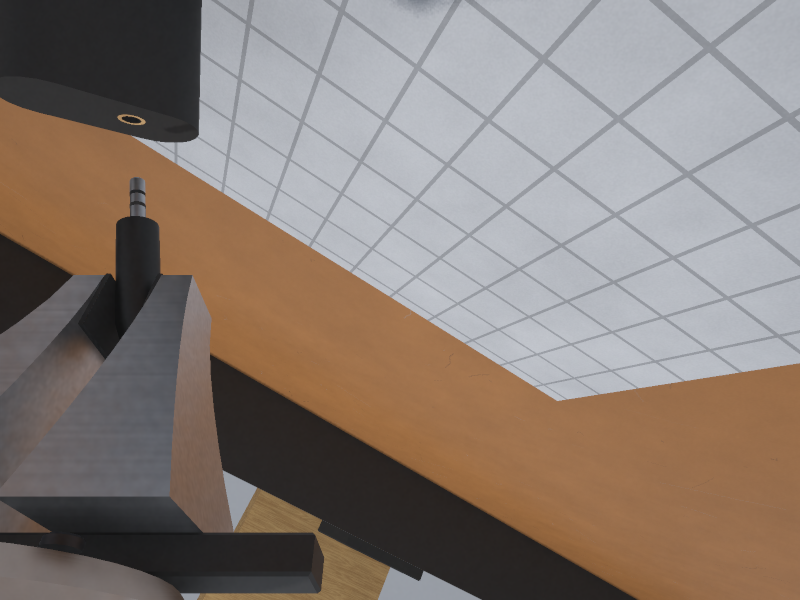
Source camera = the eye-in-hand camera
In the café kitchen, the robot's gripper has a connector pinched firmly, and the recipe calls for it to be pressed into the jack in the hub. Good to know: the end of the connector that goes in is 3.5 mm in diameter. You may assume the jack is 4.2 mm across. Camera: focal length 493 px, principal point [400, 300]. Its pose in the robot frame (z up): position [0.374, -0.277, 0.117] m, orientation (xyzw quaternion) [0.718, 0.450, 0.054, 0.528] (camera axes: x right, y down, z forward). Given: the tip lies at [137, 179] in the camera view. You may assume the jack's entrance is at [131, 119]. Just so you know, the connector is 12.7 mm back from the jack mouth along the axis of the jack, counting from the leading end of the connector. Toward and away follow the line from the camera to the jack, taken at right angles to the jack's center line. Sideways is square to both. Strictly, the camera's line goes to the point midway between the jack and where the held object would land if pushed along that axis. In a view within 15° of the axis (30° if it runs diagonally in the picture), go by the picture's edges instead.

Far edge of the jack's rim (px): [131, 122]
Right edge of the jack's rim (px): [141, 121]
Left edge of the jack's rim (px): [121, 117]
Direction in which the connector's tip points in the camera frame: [-0.20, -0.91, 0.37]
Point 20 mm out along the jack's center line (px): [129, 201]
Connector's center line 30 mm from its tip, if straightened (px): [134, 297]
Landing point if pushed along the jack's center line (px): [138, 130]
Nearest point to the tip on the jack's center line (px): [130, 171]

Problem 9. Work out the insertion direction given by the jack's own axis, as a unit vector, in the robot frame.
[-0.56, 0.00, -0.83]

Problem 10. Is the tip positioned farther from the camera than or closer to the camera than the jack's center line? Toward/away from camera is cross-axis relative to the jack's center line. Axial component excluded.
Farther

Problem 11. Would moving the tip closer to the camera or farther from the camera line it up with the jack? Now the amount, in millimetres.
Closer, 6.9 mm

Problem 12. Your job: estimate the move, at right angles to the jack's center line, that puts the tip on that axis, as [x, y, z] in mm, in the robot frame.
[-2.9, 6.2, 2.0]

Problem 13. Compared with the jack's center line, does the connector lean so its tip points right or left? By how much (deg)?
Left, 1 degree

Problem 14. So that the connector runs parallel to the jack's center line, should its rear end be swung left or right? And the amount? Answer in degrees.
Left, 1 degree

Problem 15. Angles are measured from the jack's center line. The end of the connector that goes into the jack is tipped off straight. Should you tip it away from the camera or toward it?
toward

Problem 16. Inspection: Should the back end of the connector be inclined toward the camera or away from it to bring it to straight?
The back end should be inclined 22° away from the camera.

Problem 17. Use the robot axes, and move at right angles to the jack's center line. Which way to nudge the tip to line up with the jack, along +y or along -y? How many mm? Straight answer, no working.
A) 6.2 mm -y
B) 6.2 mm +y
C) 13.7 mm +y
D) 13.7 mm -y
B

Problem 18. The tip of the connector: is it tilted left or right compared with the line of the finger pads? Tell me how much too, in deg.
Left, 12 degrees
